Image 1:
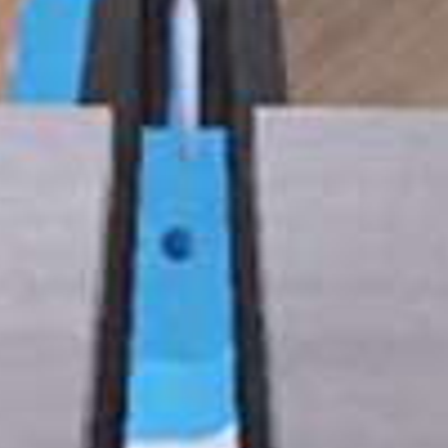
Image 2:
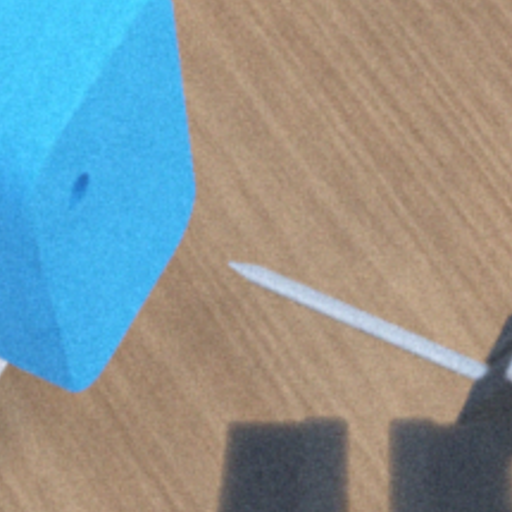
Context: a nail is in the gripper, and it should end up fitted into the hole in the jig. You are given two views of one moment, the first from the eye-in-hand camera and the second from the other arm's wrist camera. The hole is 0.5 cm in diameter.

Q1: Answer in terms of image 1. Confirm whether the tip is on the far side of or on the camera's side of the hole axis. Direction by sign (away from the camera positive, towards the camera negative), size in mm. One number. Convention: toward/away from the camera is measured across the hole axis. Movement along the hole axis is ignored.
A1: -0.4

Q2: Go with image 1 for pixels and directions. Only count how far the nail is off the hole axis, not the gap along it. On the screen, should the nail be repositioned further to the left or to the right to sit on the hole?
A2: It should be repositioned further to the left.

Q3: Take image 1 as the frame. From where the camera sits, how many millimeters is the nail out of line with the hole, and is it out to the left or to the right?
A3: 0.9 mm, to the right

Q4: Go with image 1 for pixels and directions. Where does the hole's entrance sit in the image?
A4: (177,243)

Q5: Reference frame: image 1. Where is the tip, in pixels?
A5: (184,165)

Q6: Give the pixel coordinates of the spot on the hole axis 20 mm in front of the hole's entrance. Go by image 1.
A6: (177,169)

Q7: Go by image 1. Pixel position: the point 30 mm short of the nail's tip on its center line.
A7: (184,24)

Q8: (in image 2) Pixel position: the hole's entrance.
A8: (78,190)

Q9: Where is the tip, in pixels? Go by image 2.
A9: (229,263)

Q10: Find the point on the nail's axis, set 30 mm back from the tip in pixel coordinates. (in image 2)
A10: (452,361)

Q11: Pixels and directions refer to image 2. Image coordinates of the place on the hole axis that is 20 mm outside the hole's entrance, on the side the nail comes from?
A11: (220,253)

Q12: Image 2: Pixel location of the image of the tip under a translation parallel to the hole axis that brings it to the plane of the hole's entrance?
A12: (74,194)

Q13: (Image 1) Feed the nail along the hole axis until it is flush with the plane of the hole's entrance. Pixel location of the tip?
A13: (184,246)
